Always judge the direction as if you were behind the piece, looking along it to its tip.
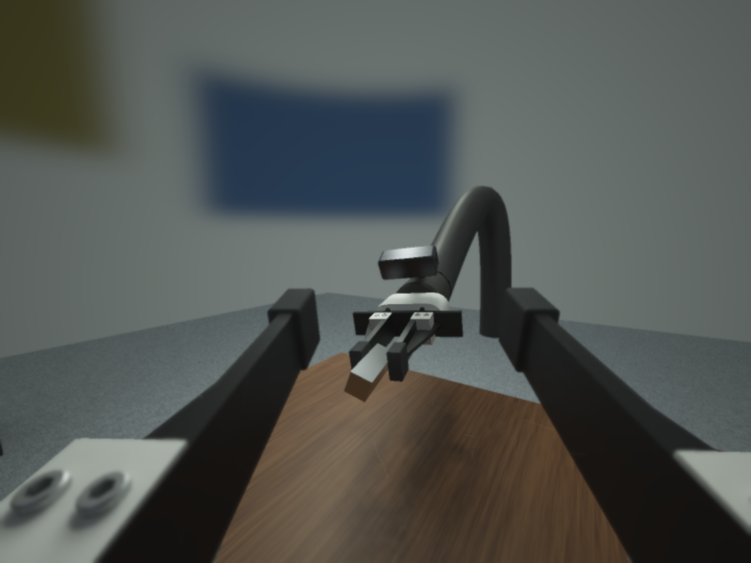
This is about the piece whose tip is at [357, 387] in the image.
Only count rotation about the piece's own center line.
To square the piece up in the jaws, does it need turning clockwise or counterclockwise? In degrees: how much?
clockwise, 25 degrees
